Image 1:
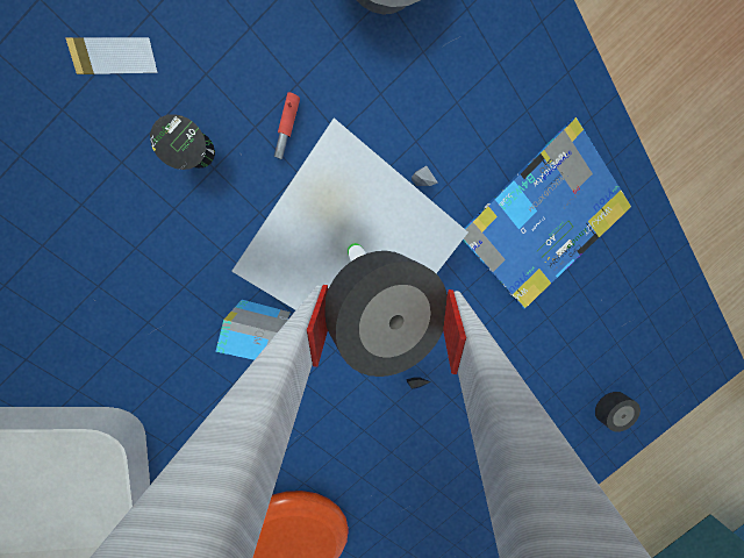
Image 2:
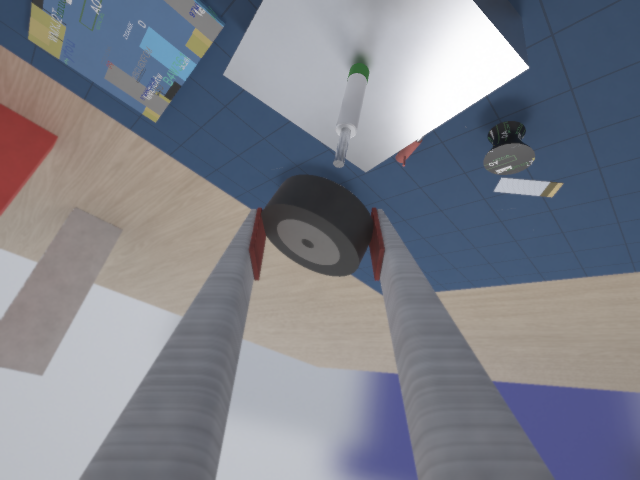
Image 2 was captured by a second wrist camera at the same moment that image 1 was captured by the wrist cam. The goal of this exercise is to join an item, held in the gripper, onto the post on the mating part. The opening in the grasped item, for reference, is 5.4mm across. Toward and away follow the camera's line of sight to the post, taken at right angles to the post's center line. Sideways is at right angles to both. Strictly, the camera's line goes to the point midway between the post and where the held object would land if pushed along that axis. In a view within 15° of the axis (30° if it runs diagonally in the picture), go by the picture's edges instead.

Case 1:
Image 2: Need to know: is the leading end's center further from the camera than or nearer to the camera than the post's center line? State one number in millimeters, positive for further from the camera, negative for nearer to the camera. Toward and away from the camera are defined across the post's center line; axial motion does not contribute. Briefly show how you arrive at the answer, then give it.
Image 2: leading end at [325, 213], post at [338, 164]
Image 1: leading end at [377, 304], post at [367, 273]
Let g be the gap along the axis, d the offset away from image 2's camera, and s the offset to the right in image 2
s ≈ -0.6 mm
In image 2 it looks 19.8 mm out along the axis: 0.76 g + 0.65 d = 19.8
In image 1 it looks 12.0 mm out along the axis: 0.26 g - 0.8 d - 0.54 s = 12.0
Solving: g = 30.2 mm, d = -4.8 mm
Answer: -4.8
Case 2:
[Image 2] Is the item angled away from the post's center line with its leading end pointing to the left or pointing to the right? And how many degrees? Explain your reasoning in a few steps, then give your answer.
Leading end at [325, 213]
10 mm back along its center line: [314, 231]
If it were straight, that would be at [320, 234]
The difference has a component of 6.7 px to the left
At about 2.6 px/mm, that's 6.7 / 2.6 = 2.6 mm
Its tail end leans asin(2.6 / 10) = 15° that way, so its leading end points to the right
Answer: 15 degrees right
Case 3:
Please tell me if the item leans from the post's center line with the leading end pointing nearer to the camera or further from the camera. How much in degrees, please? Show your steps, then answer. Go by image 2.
If it were straight, the item would be seen about 58° from end-on
It's seen about 56° from end-on
Its tail end leans 58 - 56 = 2° nearer to the camera, so its leading end points further from the camera
Answer: 2 degrees further
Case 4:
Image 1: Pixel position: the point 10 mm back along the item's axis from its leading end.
[388, 314]
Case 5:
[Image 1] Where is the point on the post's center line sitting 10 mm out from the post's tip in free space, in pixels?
[370, 278]
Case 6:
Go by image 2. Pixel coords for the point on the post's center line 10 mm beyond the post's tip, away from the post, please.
[334, 181]
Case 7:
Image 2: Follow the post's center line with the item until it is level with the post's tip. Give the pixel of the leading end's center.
[338, 156]
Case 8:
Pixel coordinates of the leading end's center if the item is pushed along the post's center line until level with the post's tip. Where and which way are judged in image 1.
[367, 282]
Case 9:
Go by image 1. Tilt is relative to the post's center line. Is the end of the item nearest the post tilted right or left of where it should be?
left
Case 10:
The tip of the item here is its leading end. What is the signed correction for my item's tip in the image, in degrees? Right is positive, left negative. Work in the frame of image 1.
11°
